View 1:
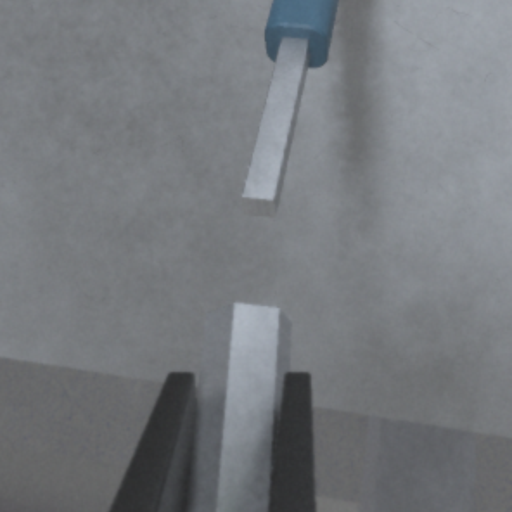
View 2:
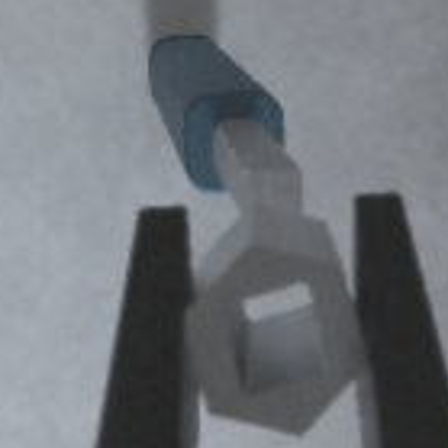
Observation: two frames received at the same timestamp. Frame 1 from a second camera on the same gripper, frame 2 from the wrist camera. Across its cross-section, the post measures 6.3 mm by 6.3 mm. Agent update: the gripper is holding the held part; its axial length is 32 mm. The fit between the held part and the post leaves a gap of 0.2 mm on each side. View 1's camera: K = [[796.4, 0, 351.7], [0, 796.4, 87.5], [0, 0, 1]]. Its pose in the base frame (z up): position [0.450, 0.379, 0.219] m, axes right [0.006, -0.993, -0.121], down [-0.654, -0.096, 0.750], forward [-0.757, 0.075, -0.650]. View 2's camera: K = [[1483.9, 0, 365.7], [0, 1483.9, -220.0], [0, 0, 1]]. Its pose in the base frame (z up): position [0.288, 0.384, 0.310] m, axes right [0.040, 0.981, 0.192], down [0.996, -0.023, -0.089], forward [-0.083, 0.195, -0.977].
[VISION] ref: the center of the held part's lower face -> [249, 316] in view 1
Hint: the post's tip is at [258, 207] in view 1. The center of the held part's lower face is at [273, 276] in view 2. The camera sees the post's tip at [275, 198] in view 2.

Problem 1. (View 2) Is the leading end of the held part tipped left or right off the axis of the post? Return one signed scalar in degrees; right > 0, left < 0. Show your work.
Leading end at [273, 276]
30 mm back along its center line: [275, 334]
If it were straight, that would be at [324, 369]
The difference has a component of 48.2 px left
At about 12.84 px/mm, that's 48.2 / 12.84 = 3.8 mm
Its rear end leans asin(3.8 / 30) = 7° that way, so its leading end points right
Answer: +7

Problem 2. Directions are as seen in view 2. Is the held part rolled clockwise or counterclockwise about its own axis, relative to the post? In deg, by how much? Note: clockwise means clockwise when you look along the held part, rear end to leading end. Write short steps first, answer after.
Across its leading end, its midline runs from [209, 296] to [336, 257]
Matched to the post, that would run from [207, 281] to [338, 272]
So it's rolled about 13° counterclockwise
Answer: counterclockwise, 13°

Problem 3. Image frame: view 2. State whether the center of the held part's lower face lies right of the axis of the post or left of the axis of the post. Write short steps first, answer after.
Leading end at [273, 276], post at [275, 198]
Gap along the axis ≈ 23.1 mm
Pushed straight on, it lands at [246, 227]
Its miss has a component of 28.5 px left
Scale that way ≈ 8.85 px/mm
Offset = 28.5 / 8.85 = 3.2 mm
Answer: left

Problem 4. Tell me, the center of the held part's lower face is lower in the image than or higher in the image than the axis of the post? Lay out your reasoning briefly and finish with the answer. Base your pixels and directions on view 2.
Leading end at [273, 276], post at [275, 198]
Gap along the axis ≈ 23.1 mm
Pushed straight on, it lands at [246, 227]
Its miss has a component of 28.2 px down in the image
Scale that way ≈ 9.08 px/mm
Offset = 28.2 / 9.08 = 3.1 mm
Answer: lower

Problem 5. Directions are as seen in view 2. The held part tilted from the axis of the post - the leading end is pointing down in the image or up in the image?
down

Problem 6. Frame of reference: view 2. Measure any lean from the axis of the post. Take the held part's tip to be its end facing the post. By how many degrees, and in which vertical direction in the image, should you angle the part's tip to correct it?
5° up
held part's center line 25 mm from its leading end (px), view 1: [237, 479]
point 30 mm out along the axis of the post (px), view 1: [222, 360]
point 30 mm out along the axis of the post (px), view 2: [317, 258]
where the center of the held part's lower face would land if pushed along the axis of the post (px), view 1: [275, 200]
